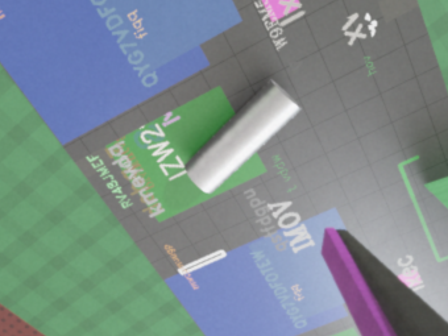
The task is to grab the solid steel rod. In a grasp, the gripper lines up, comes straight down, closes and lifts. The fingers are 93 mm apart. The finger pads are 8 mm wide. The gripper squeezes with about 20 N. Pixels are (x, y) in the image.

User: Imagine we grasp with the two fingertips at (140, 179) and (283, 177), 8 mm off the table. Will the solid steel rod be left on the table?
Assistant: Yes.
